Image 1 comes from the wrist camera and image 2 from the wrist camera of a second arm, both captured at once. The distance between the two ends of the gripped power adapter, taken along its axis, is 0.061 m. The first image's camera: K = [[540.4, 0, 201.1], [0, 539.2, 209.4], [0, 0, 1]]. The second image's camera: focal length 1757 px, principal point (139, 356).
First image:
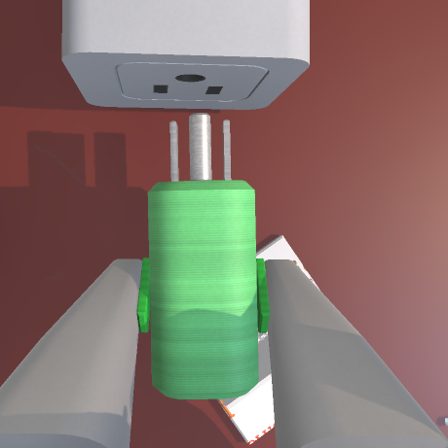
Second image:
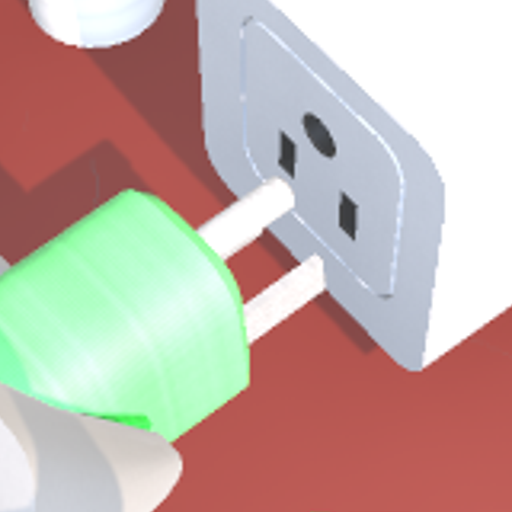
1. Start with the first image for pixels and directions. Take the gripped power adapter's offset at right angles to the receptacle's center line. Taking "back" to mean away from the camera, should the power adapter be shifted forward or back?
forward
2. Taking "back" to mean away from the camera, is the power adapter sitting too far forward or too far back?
too far back
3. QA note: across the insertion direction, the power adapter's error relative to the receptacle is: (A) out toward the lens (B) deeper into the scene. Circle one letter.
B
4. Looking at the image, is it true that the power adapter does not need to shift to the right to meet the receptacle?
Yes
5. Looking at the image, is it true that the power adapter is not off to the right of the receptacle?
No
